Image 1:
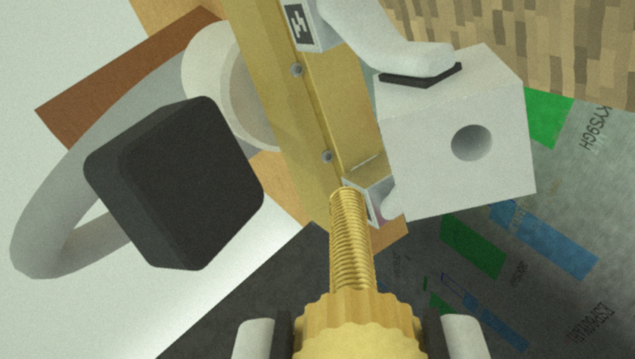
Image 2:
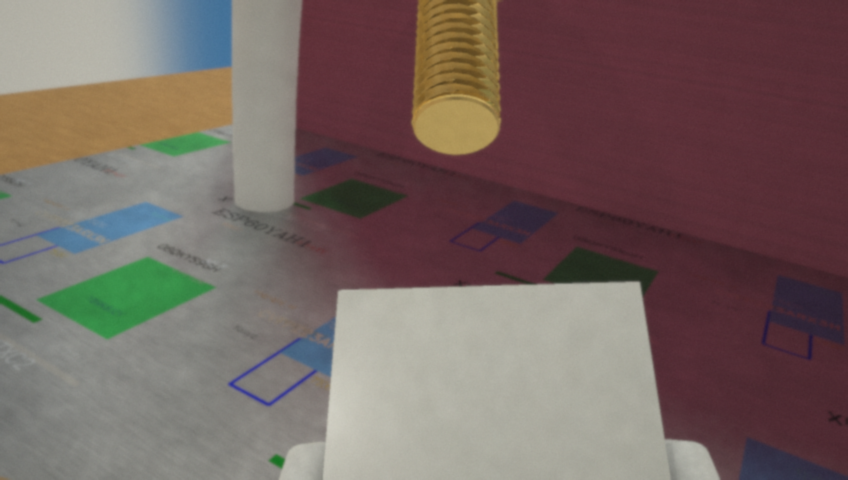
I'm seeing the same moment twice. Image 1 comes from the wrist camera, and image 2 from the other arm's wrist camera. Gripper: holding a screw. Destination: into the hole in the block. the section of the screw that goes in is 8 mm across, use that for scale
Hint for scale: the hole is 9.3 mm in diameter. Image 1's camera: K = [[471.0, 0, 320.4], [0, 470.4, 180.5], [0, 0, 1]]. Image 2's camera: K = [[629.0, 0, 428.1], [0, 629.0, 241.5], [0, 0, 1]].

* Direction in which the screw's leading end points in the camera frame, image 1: [0.01, -0.49, 0.87]
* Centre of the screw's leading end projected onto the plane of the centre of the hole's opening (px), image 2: [457, 234]
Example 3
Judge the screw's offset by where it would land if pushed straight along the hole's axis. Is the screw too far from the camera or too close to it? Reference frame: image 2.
Too close to the camera, by 29.5 mm.
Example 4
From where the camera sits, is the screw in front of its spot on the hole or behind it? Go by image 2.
in front
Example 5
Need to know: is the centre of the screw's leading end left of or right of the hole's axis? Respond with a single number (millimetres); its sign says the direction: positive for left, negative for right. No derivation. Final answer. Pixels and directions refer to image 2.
+0.5
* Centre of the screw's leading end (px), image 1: [347, 200]
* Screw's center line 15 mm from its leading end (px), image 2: [457, 13]
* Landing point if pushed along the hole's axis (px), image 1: [347, 177]
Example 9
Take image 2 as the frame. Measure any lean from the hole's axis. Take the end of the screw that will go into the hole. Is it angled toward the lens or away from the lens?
Toward the lens
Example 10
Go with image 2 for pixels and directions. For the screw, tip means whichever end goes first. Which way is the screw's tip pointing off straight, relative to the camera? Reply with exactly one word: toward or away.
toward
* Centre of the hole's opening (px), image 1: [471, 143]
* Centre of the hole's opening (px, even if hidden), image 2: [464, 348]
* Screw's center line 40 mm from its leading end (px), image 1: [357, 343]
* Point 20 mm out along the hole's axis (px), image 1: [494, 187]
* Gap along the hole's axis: 10.6 mm
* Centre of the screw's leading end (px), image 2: [456, 128]
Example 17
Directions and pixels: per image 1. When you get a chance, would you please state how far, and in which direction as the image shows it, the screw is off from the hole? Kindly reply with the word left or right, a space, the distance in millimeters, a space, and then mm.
left 29.4 mm
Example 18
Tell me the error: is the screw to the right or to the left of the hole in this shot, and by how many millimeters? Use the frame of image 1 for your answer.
To the left, 29.4 millimeters
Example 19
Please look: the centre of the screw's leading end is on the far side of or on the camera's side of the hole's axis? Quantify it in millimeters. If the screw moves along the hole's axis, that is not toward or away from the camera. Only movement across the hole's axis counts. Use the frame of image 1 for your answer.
Far side, 2.1 mm
